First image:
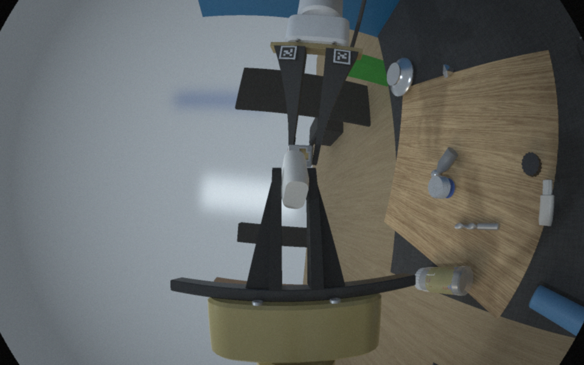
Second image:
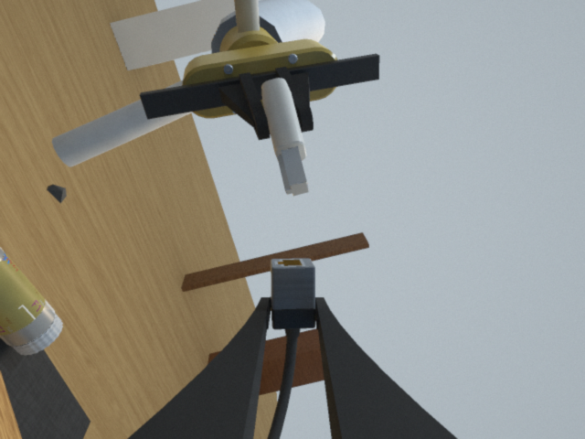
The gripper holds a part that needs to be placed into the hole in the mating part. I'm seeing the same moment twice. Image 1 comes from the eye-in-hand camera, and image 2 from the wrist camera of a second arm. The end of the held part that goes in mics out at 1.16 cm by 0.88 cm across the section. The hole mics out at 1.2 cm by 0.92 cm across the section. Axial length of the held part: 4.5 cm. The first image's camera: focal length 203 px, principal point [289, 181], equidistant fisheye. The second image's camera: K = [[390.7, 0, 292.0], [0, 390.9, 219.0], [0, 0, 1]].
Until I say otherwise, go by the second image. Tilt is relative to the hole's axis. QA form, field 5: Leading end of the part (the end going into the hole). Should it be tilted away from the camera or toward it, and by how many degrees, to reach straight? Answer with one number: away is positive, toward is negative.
23°

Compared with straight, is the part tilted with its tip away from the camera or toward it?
It's tilted with its tip toward the camera.

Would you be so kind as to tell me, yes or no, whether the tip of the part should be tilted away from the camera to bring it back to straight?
Yes

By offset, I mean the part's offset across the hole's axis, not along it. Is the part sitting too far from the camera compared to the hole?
No

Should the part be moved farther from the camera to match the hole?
Yes

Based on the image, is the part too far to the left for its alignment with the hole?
No

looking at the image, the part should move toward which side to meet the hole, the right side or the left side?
the left side

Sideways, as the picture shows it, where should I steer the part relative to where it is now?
Further left

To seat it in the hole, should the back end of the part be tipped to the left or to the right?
right

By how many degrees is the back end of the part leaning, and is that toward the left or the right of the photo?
13°, toward the left.

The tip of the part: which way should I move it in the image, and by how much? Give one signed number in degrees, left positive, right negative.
13°
